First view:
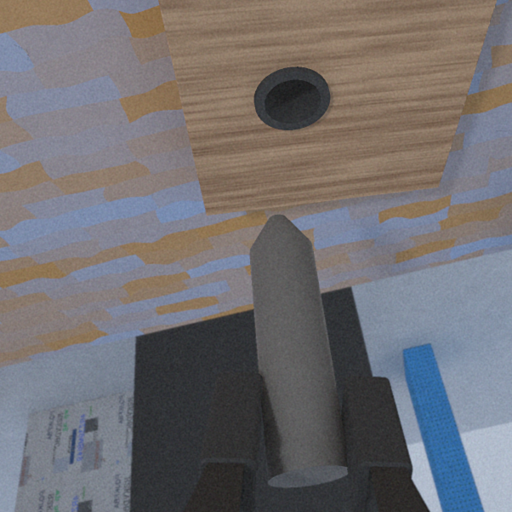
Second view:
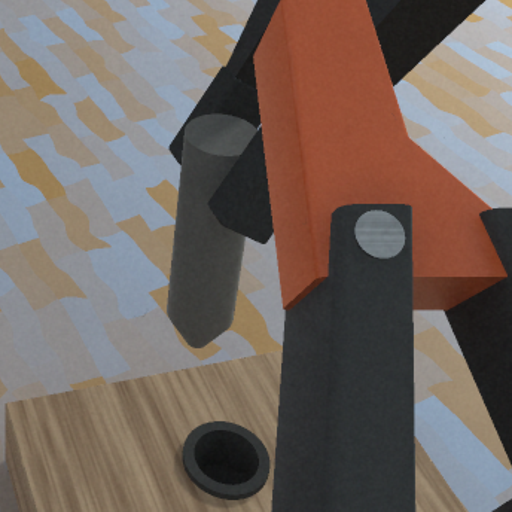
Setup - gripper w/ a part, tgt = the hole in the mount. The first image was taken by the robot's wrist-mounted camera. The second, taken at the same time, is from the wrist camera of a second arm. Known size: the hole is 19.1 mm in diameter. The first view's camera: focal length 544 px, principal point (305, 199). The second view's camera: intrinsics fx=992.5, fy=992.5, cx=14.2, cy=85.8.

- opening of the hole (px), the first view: (292, 102)
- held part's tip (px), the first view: (277, 220)
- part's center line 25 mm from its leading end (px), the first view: (286, 293)
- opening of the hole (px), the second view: (226, 456)
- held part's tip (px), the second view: (196, 340)
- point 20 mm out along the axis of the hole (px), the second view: (234, 412)
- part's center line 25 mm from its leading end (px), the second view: (204, 274)
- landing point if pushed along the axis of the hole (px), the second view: (183, 433)
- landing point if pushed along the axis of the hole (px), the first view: (262, 126)

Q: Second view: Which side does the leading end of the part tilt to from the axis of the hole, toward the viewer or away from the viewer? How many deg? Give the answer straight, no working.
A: 1° toward

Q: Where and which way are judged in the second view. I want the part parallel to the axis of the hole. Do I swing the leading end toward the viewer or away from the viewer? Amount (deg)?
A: 1° away

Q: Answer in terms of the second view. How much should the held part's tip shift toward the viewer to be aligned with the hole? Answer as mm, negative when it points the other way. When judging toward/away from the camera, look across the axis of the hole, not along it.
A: 4.5

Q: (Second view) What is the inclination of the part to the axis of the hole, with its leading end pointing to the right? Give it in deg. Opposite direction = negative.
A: 1

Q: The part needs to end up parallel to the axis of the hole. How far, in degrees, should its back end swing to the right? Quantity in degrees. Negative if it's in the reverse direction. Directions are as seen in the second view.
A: 1
